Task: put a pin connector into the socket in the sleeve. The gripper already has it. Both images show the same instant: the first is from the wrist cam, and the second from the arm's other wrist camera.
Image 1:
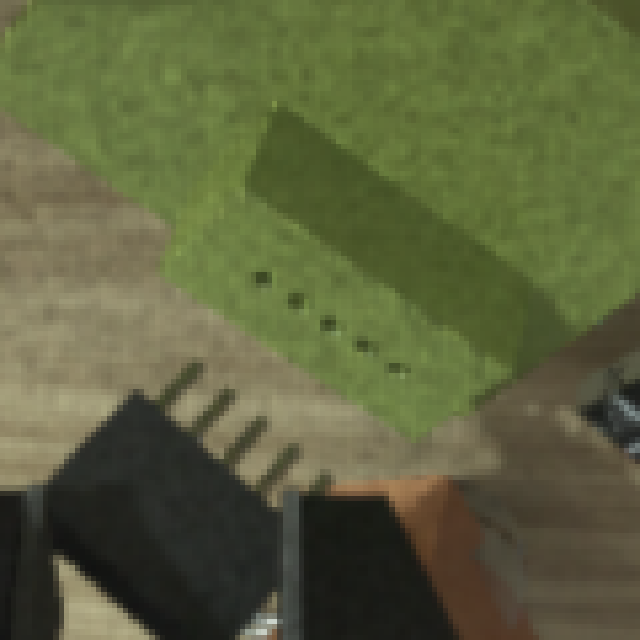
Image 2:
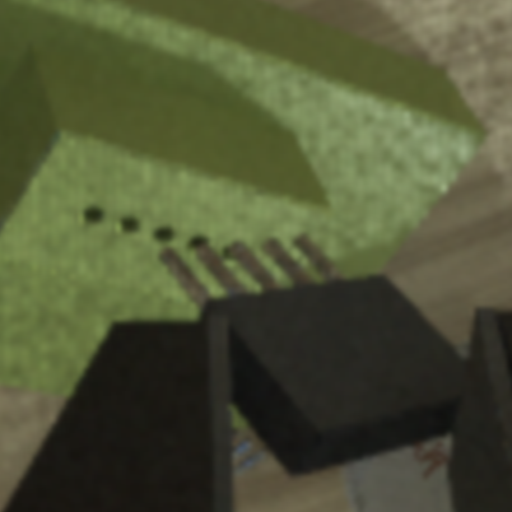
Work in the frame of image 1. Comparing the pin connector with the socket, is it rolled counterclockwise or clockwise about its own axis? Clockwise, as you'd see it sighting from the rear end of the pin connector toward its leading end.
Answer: counterclockwise
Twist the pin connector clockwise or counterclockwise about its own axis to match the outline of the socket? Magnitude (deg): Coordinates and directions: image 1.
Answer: 8° clockwise
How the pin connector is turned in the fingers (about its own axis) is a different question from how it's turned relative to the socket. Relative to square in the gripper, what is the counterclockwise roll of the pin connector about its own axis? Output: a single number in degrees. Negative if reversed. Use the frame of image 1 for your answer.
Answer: -27
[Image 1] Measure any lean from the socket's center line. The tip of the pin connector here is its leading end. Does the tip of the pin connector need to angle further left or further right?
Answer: Further left
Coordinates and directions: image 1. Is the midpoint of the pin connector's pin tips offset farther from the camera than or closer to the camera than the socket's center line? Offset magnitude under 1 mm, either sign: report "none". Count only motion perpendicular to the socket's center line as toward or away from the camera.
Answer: farther
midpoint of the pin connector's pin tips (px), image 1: (262, 422)
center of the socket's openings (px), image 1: (332, 326)
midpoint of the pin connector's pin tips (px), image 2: (235, 246)
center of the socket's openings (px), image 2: (164, 234)
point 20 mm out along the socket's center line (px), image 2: (234, 418)
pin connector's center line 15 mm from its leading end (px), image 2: (351, 378)
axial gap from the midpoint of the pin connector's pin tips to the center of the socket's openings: 8 mm
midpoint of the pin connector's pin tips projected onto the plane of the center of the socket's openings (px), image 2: (208, 183)
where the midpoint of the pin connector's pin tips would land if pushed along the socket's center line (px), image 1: (285, 356)
